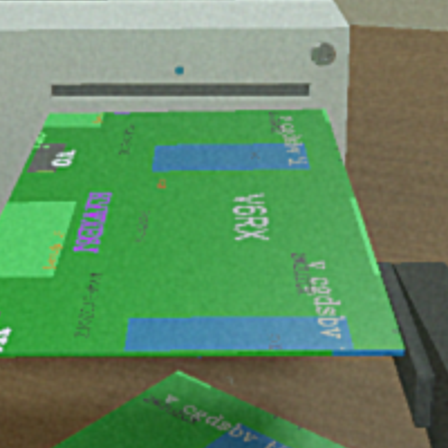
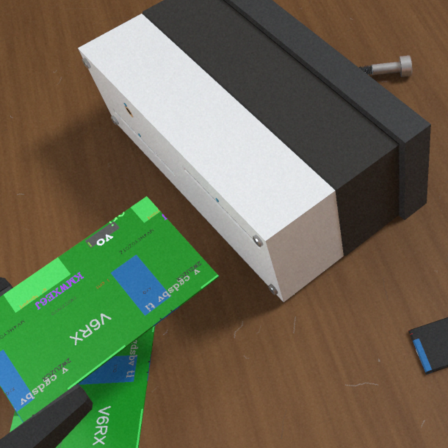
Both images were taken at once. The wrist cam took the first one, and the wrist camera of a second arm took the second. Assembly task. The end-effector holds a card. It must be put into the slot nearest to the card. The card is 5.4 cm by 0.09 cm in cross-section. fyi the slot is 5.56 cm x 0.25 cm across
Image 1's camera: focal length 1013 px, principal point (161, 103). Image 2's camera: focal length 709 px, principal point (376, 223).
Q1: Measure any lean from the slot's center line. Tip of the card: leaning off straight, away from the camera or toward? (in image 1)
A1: Toward

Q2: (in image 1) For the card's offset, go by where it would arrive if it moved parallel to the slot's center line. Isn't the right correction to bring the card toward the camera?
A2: No

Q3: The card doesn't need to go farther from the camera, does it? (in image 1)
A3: Yes, it does.

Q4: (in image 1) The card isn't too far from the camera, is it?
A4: No, it isn't.

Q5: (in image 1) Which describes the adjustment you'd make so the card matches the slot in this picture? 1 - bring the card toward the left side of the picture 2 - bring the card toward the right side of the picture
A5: 1

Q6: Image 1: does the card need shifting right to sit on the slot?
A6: no
